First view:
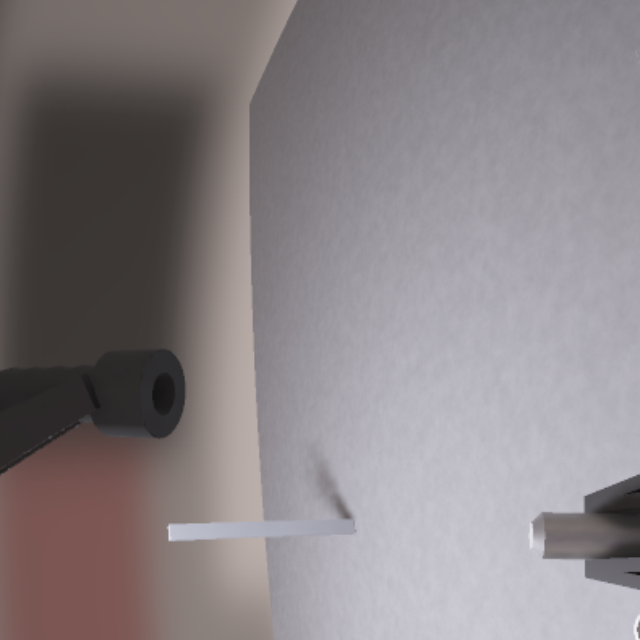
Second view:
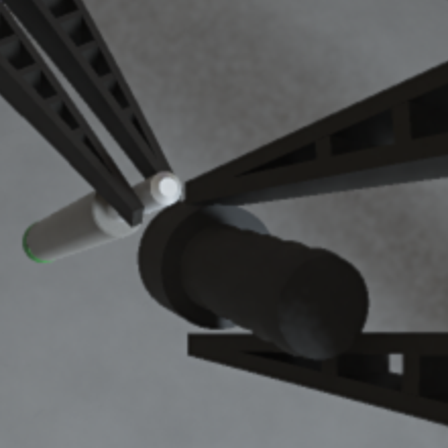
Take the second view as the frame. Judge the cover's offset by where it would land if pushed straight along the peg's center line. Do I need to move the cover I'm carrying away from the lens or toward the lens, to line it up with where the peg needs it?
I need to move it away from the lens.
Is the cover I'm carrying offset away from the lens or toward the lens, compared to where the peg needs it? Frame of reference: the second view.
It's offset toward the lens.
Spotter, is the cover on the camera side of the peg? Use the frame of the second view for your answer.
Yes
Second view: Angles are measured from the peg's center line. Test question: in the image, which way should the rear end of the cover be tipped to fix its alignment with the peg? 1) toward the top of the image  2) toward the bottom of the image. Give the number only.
1
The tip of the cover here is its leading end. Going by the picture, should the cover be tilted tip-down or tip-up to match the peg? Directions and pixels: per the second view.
tip-down
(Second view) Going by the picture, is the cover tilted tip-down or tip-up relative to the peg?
tip-up
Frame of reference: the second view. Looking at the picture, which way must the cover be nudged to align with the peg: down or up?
Up
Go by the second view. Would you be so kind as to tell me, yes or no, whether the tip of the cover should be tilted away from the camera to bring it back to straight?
No
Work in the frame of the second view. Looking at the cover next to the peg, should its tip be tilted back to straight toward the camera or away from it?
Its tip should be tilted back toward the camera.
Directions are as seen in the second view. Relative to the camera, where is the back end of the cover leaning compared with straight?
Toward the camera
